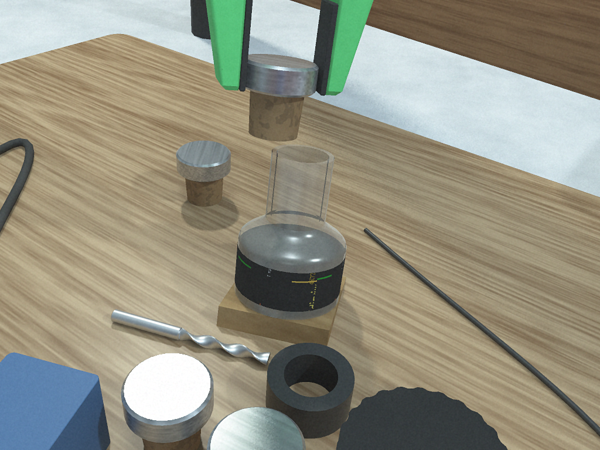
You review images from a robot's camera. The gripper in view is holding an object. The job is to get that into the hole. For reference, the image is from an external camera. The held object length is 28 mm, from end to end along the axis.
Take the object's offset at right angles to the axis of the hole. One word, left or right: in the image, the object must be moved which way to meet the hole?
right
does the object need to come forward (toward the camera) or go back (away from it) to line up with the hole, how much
back, 3 mm
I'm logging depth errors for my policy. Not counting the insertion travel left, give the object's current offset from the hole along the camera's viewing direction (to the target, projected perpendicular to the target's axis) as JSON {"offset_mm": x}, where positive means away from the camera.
{"offset_mm": -3}
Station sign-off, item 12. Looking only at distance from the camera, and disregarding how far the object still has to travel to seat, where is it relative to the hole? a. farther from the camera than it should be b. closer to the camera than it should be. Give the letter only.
b
